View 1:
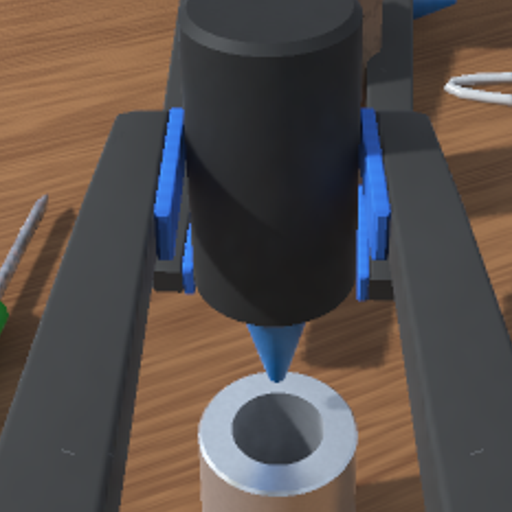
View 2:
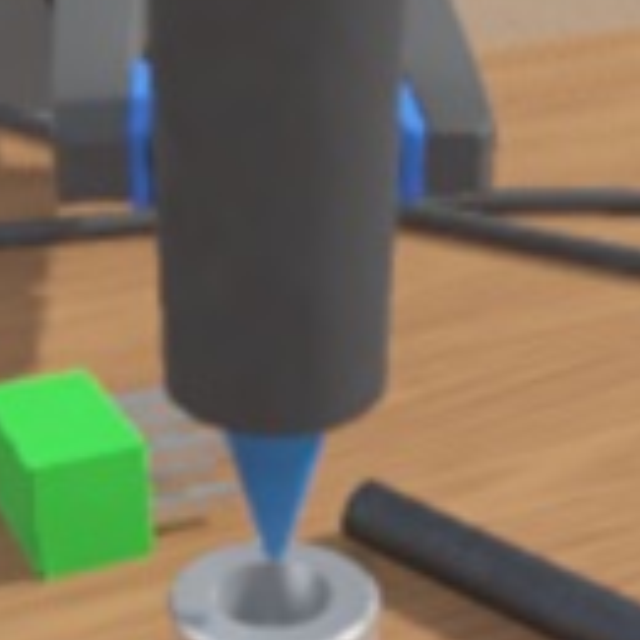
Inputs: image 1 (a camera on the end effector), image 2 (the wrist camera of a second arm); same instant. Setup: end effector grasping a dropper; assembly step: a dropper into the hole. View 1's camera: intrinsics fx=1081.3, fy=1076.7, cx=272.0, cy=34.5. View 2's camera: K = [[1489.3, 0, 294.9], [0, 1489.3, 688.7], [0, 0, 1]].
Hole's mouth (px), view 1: [278, 427]
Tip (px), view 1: [277, 375]
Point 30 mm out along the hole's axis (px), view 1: [277, 246]
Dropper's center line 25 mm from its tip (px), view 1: [274, 223]
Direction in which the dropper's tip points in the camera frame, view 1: [0.02, 0.88, 0.47]
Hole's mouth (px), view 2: [272, 593]
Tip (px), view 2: [274, 553]
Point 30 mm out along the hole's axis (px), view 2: [269, 308]
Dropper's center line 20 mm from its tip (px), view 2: [275, 358]
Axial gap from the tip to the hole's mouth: 6.4 mm
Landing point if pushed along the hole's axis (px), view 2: [275, 609]
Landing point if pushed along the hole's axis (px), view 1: [277, 411]
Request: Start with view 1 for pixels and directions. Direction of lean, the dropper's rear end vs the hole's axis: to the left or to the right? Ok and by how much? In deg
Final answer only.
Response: 1° left
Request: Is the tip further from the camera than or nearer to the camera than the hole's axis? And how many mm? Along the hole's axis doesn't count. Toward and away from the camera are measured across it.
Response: 2.8 mm further
